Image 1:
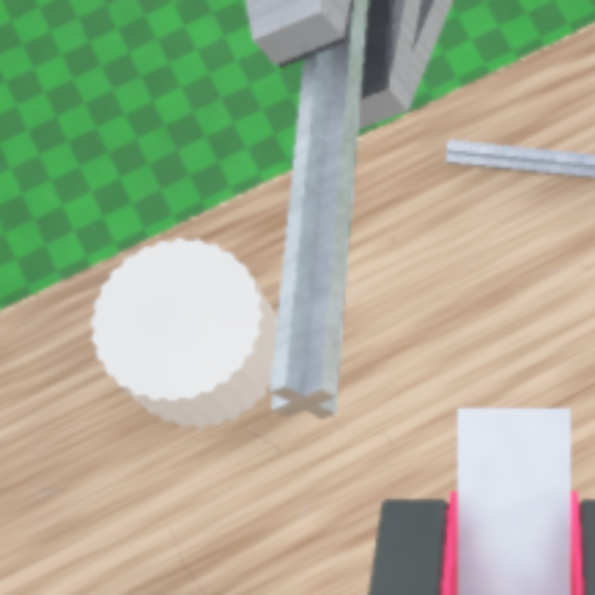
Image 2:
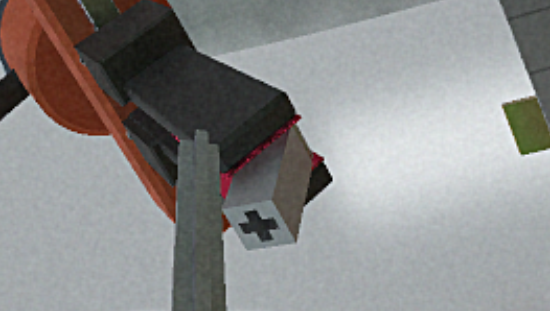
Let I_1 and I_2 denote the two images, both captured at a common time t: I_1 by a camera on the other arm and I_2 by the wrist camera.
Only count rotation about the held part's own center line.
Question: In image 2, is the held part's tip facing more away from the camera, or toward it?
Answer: away

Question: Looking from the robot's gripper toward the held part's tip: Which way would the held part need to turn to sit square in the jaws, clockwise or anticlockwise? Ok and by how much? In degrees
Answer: anticlockwise, 9 degrees

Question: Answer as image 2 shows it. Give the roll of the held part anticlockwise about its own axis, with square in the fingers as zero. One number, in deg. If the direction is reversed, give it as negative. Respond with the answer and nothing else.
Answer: -9
